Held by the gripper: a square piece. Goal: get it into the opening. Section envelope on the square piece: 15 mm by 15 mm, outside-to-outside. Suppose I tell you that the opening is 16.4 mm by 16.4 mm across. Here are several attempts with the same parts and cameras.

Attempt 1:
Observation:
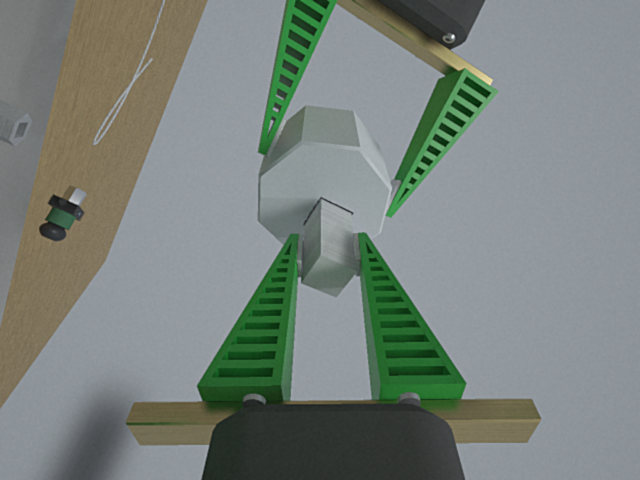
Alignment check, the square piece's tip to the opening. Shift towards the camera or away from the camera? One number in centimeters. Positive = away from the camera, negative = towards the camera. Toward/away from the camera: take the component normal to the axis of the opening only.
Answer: 0.00
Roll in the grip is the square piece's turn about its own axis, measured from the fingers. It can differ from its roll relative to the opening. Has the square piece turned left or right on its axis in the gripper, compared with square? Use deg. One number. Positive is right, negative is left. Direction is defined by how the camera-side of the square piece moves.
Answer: 30
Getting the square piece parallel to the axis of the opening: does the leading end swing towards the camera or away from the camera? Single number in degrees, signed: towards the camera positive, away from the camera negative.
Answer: 0
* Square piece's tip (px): (327, 219)

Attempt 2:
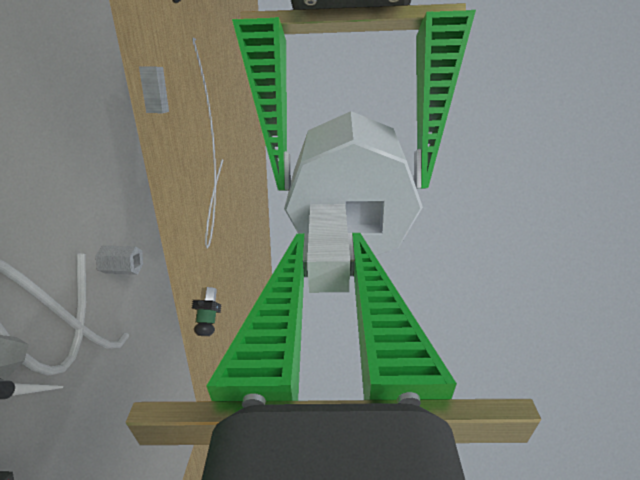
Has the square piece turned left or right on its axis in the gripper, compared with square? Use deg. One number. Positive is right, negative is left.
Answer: 0
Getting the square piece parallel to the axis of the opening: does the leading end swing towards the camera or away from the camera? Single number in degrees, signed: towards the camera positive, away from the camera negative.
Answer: -4
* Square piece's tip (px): (328, 219)

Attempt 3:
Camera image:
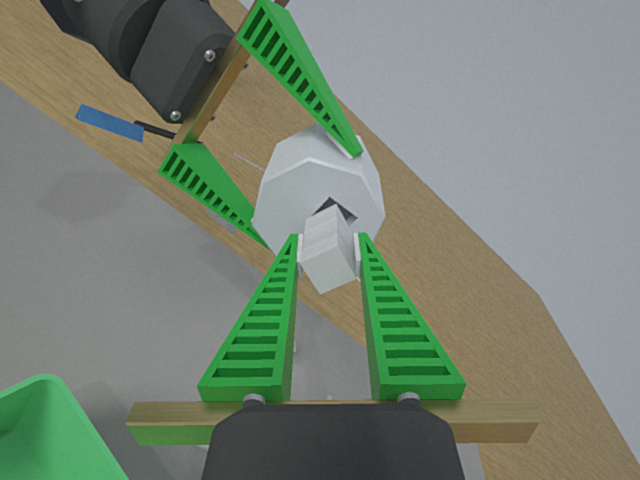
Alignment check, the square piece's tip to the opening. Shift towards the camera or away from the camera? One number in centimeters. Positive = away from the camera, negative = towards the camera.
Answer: -0.18
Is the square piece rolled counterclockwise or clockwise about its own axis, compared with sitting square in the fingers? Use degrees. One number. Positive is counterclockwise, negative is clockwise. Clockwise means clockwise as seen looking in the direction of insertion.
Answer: 27
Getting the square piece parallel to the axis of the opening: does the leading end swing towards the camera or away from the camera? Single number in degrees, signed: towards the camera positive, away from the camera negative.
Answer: 7
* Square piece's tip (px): (329, 225)

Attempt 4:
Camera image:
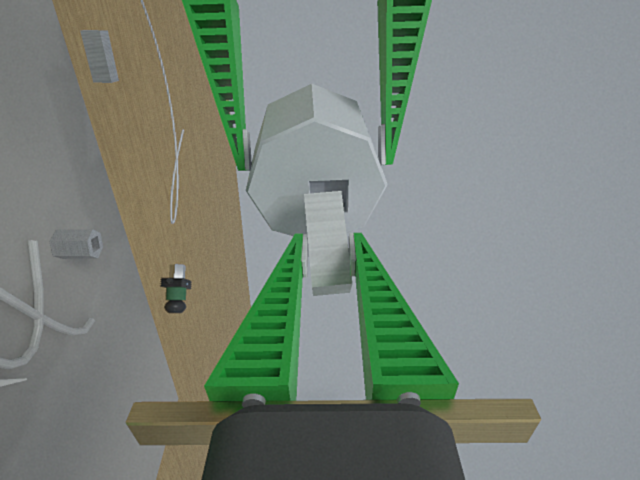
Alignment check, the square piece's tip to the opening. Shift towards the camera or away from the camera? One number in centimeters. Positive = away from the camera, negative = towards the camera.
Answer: 0.14
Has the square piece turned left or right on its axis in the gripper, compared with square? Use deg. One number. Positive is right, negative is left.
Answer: 1
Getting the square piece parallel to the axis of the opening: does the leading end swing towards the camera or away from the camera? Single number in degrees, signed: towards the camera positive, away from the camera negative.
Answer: -32
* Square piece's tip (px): (322, 200)

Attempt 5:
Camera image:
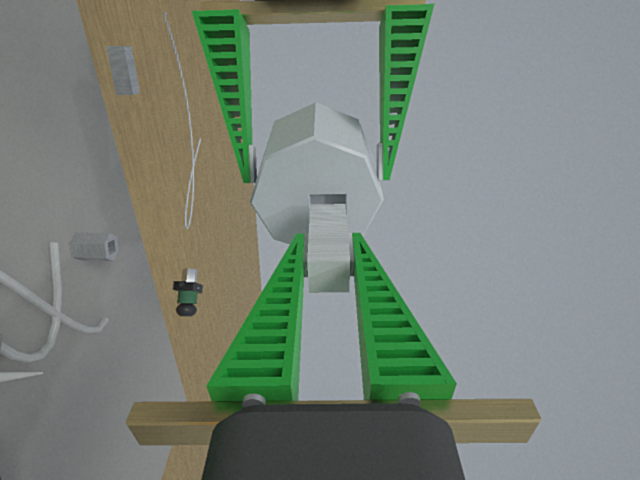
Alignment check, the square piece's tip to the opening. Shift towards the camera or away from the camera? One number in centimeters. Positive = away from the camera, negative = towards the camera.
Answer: 0.00
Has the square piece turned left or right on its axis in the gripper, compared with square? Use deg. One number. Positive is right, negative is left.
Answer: 0
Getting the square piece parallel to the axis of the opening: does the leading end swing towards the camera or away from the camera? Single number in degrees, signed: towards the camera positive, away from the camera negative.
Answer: 0
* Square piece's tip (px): (328, 219)

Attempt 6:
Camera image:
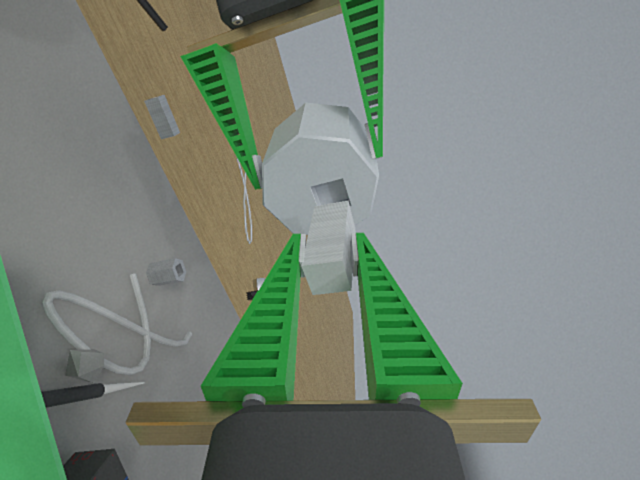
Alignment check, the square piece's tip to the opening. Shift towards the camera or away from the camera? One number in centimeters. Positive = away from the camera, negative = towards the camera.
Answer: 0.41
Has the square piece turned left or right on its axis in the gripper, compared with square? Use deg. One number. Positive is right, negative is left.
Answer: -14
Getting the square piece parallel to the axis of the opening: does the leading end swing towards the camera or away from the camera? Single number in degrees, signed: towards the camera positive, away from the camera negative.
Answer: -1
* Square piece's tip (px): (335, 217)

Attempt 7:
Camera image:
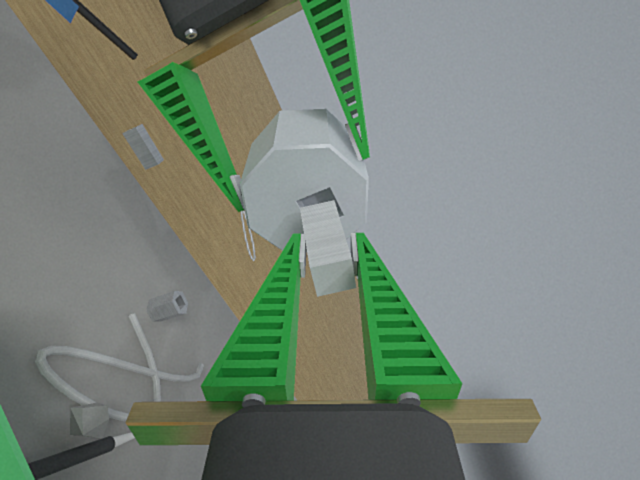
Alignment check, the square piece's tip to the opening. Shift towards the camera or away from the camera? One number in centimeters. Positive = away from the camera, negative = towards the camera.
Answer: -0.04
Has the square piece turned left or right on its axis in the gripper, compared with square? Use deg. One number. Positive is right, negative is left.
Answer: -8
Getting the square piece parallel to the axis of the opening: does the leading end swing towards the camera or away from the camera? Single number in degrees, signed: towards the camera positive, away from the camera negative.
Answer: -2
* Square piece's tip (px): (320, 218)
